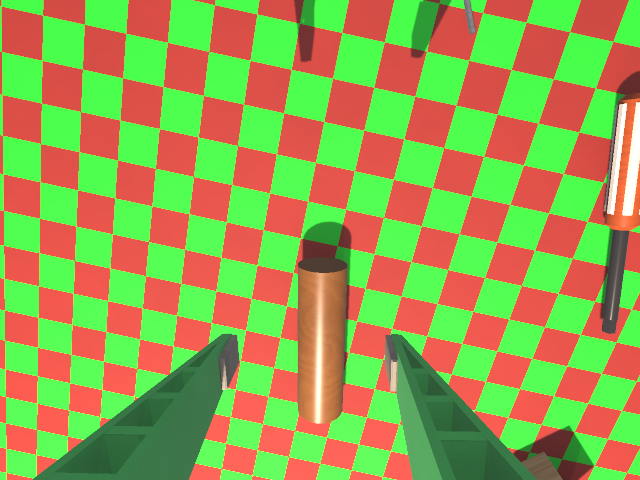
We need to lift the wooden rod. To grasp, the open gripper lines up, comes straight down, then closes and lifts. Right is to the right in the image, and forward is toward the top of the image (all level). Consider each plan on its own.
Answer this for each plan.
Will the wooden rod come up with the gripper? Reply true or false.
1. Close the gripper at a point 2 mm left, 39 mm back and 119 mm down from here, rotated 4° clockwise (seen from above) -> true
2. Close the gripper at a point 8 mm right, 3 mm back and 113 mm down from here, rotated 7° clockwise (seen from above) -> false
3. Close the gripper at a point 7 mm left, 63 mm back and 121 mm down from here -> true
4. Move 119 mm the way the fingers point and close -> false
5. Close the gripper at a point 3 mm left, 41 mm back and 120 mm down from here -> true
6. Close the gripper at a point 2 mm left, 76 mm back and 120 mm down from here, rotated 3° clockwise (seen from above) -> true
